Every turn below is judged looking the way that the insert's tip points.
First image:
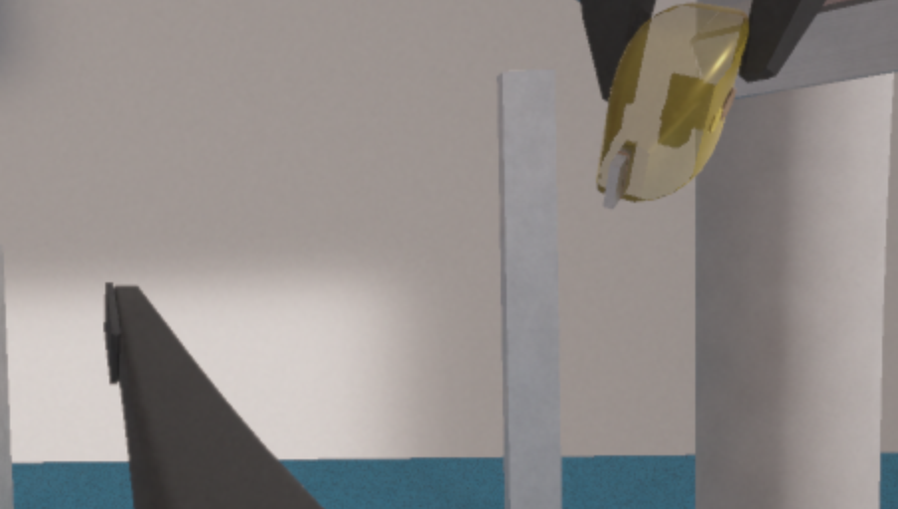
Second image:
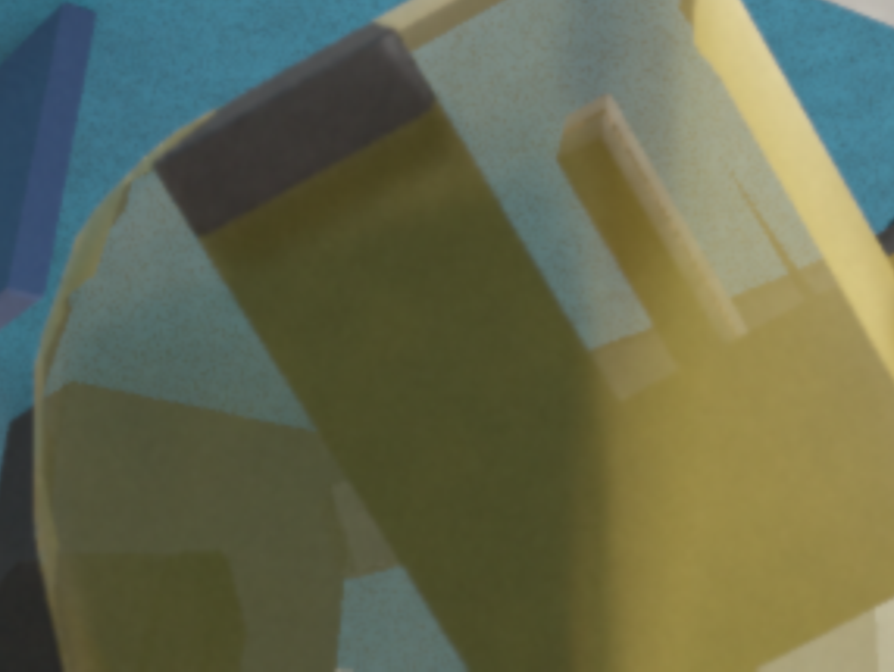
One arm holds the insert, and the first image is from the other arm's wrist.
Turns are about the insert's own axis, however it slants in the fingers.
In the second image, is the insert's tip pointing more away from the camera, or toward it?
Away
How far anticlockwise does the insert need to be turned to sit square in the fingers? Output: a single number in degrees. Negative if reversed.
-29
